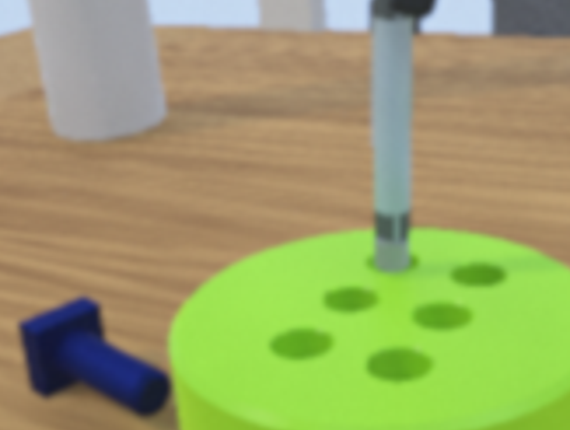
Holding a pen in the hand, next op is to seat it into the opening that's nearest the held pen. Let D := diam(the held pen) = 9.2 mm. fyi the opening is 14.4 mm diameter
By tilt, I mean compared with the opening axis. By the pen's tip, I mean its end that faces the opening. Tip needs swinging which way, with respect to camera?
Toward the camera.
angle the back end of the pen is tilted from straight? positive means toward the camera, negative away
+7°
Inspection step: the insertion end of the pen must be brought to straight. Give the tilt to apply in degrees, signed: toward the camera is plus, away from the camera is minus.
7°
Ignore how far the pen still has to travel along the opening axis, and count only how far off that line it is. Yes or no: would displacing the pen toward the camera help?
No
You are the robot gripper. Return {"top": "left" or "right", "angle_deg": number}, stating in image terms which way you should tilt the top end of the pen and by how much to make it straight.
{"top": "left", "angle_deg": 3}
